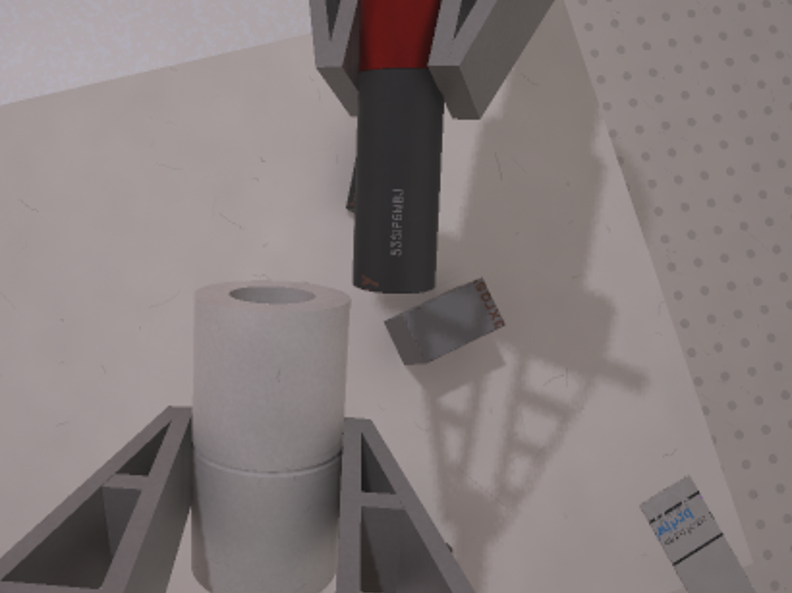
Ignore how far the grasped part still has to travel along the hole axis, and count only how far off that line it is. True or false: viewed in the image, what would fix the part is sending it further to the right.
False

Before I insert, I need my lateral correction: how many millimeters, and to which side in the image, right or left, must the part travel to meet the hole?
21.0 mm, left

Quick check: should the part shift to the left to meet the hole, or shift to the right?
It should shift to the left.
